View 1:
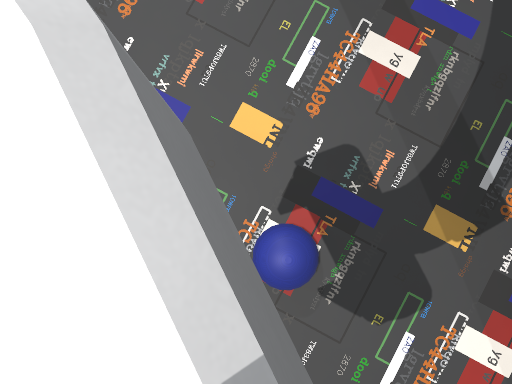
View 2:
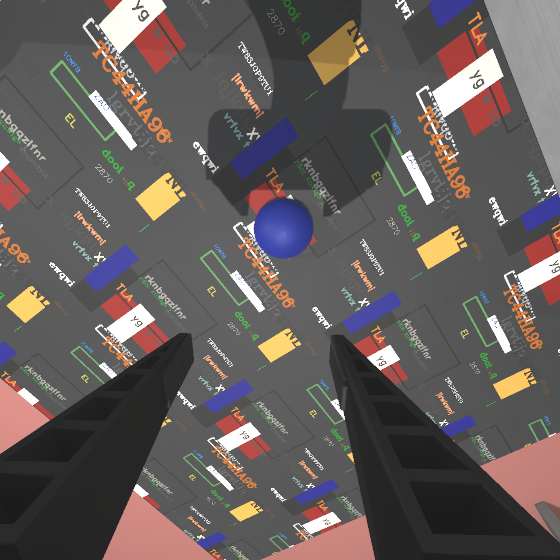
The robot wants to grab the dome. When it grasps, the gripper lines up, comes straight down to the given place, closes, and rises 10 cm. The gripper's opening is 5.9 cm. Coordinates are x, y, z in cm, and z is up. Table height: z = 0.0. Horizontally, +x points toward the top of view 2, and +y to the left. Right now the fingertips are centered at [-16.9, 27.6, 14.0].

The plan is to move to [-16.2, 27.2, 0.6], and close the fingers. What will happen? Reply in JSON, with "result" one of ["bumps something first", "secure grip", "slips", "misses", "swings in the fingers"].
{"result": "slips"}
